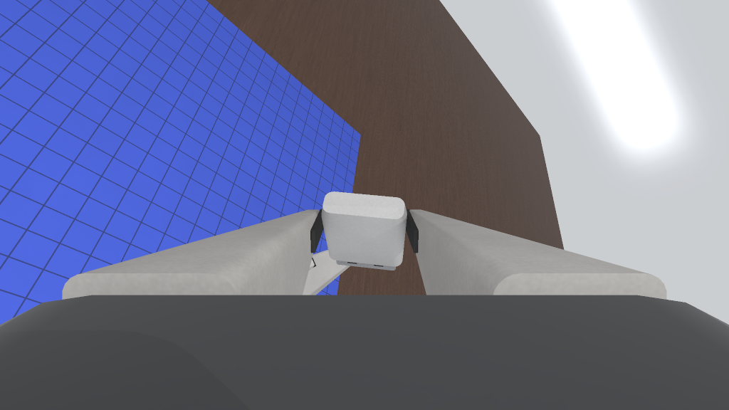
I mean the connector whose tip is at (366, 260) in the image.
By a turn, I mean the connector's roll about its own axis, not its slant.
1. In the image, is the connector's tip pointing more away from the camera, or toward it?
Away
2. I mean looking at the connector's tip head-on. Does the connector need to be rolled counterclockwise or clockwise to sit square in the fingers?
Clockwise
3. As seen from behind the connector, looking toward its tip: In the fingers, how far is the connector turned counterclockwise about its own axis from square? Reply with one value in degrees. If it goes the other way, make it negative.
-8
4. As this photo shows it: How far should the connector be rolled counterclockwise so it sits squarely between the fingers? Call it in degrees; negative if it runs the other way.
8
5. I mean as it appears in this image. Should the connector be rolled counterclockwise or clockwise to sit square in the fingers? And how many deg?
Counterclockwise, 8°
